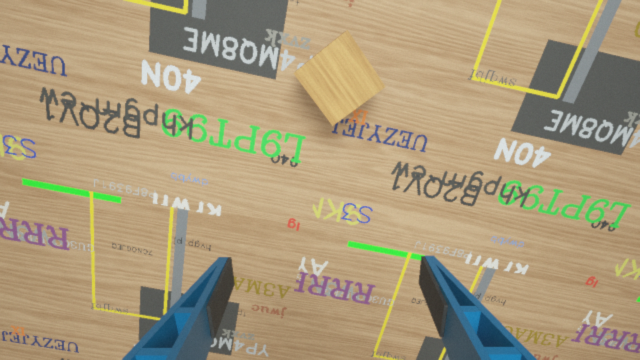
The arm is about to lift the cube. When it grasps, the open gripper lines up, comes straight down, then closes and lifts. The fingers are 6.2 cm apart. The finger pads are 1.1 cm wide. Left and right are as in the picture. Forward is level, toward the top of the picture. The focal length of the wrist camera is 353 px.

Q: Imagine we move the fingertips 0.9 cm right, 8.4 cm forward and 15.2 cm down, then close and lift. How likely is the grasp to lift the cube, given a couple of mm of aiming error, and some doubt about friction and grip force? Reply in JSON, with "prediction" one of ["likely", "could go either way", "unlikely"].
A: {"prediction": "unlikely"}

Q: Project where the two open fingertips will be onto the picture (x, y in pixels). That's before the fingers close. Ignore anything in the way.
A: [292, 22] and [387, 20]

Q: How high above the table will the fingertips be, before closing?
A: 2.0 cm

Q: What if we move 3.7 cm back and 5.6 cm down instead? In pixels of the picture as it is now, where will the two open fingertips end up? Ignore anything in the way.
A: [265, 266] and [385, 265]

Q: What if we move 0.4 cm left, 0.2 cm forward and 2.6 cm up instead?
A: [193, 325] and [430, 324]

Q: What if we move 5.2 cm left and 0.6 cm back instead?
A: [83, 285] and [264, 284]

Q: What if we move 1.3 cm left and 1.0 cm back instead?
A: [198, 293] and [378, 292]

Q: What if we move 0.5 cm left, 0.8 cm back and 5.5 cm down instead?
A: [251, 217] and [379, 216]

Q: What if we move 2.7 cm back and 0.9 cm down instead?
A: [245, 315] and [406, 314]

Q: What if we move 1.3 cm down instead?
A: [242, 248] and [410, 247]

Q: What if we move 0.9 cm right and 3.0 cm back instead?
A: [263, 339] and [434, 338]
